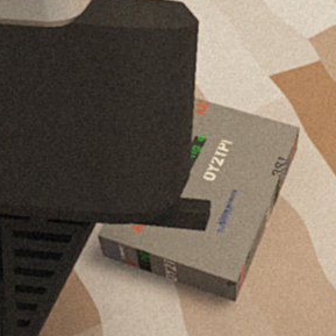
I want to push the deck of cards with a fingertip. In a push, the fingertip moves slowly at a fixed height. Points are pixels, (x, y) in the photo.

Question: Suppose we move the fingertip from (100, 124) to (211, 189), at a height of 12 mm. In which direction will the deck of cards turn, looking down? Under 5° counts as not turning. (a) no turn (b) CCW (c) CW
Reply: a

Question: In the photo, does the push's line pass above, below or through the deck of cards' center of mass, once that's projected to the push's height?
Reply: Through it

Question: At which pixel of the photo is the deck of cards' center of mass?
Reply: (205, 189)

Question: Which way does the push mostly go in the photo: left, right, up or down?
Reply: right
